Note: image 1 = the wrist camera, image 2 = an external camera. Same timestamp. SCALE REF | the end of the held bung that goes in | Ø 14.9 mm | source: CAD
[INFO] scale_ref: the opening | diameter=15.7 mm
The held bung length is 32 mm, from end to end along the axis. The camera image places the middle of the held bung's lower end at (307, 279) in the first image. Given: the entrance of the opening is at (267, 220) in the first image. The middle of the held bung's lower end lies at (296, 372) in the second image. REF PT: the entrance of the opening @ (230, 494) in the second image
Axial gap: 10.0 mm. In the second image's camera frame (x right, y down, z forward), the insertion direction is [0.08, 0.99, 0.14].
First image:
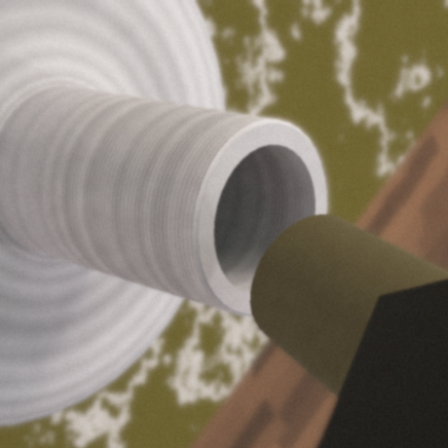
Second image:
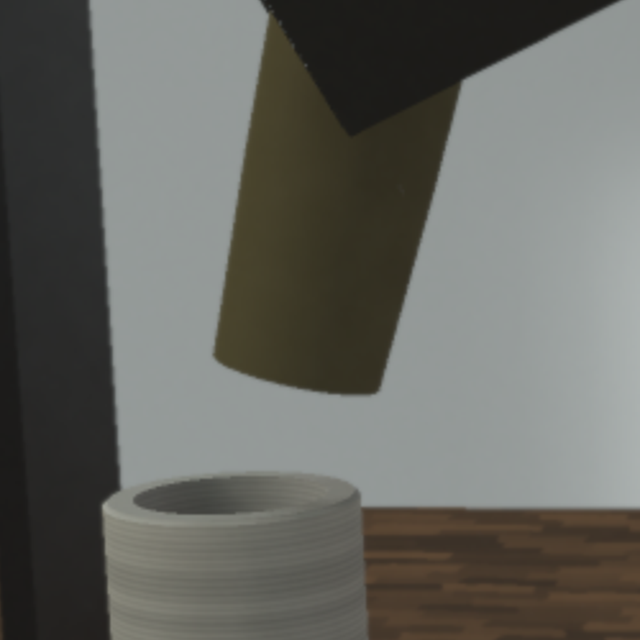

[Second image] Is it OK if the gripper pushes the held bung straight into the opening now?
Not yet. Swing the held bung's rear end 15 degrees left and 3 degrees farther from the camera, pivoting on its tip. Move the held bung 0.6 cm left and 0.2 cm farther from the camera. Then slide it straight in.
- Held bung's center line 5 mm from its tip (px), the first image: (340, 301)
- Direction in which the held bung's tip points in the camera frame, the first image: [-0.63, -0.45, 0.63]
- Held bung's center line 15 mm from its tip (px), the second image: (336, 185)
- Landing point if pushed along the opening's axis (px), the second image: (302, 496)
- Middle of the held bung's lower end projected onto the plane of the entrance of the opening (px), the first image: (231, 258)
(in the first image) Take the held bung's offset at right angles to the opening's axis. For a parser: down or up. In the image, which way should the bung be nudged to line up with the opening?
up
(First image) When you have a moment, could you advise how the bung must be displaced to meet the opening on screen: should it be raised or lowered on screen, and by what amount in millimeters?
Raised, 5 mm
